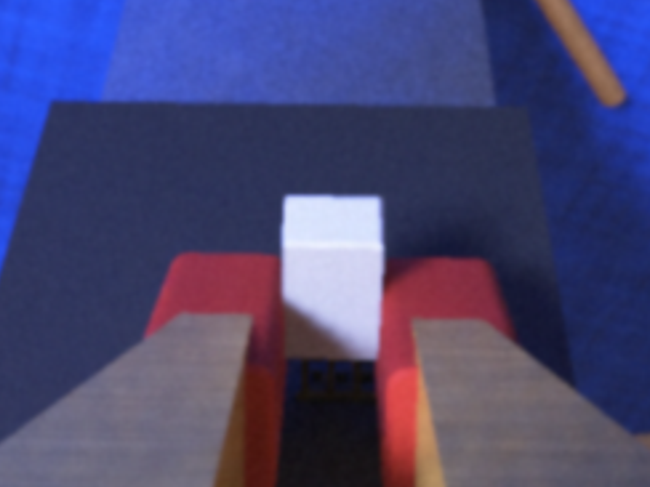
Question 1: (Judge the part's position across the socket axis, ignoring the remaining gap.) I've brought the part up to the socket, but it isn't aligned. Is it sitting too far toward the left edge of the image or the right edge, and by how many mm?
The left edge, 1.2 mm

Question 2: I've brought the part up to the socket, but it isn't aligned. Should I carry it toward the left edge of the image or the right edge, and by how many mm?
The right edge, 1.2 mm

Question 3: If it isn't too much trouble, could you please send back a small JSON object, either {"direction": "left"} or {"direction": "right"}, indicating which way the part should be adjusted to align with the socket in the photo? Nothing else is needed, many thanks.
{"direction": "right"}

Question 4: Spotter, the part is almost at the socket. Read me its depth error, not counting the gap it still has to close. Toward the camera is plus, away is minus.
+2.5 mm
